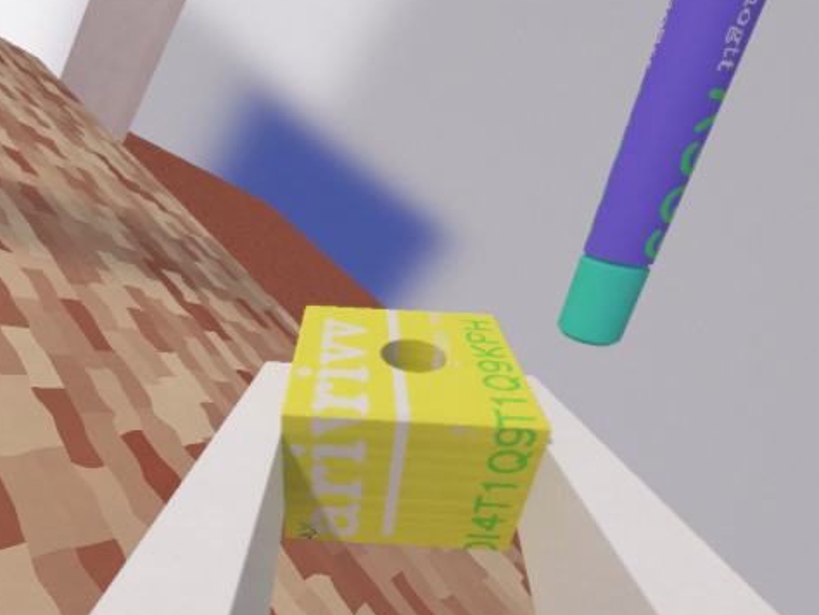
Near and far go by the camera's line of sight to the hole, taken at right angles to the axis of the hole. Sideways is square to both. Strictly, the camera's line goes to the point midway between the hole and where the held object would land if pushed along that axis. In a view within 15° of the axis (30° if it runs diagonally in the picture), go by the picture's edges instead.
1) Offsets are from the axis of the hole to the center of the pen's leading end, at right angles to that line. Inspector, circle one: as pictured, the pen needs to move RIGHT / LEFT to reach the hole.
Left
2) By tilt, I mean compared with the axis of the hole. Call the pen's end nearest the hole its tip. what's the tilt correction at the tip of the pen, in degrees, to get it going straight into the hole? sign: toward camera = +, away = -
-5.9°
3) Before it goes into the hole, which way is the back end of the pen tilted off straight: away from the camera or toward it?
The back end is tilted 5.9° away from the camera.
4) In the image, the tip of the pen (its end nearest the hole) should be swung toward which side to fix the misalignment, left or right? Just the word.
right
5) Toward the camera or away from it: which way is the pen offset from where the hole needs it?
Away
